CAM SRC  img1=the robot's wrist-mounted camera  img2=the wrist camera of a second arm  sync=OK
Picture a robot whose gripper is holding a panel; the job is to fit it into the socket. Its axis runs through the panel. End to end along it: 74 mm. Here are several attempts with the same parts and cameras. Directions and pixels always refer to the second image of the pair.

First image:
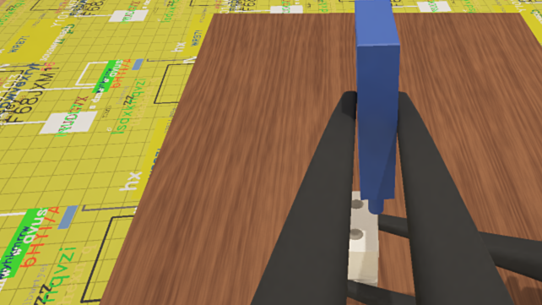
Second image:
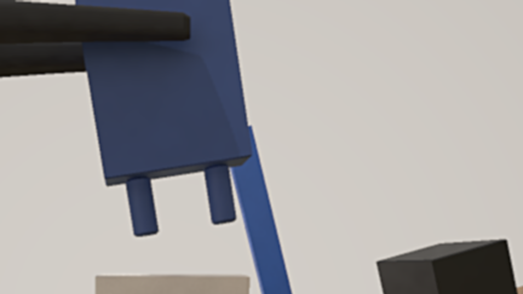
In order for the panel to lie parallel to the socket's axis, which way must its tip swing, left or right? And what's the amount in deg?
left, 9°
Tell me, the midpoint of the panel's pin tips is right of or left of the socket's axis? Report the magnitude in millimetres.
right, 3.3 mm
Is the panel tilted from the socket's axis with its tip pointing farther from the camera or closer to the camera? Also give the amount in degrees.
closer, 1°
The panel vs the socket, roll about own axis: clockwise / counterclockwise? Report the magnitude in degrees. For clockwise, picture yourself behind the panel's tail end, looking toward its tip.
counterclockwise, 3°

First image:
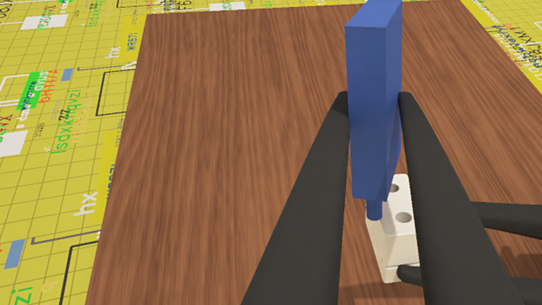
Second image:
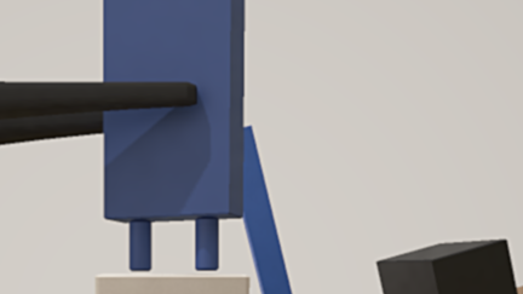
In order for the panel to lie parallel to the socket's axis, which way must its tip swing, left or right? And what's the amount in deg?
0°
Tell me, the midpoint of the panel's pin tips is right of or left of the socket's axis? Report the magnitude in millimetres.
right, 0.3 mm
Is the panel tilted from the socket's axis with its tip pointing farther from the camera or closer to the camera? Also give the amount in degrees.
closer, 2°
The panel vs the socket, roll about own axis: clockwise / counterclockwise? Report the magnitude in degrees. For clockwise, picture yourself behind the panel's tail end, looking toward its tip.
clockwise, 24°

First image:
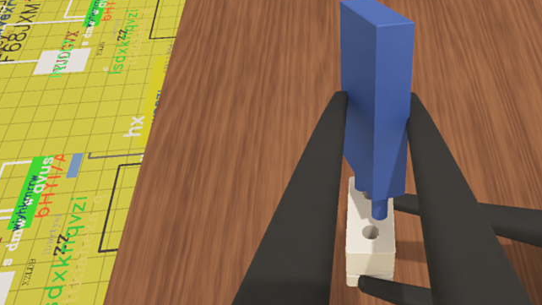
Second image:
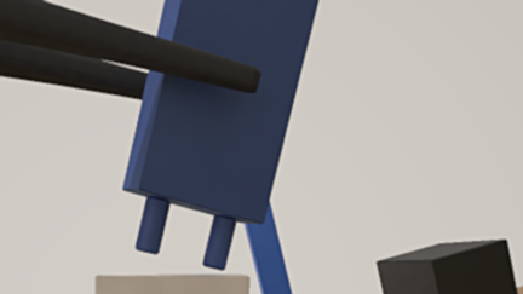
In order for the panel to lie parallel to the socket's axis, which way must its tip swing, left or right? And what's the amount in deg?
right, 13°
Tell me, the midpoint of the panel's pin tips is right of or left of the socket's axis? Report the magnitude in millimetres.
right, 2.2 mm
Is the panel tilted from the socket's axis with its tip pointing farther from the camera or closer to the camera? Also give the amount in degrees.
0°
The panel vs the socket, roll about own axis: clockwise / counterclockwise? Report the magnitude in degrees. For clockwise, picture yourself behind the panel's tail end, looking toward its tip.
counterclockwise, 21°
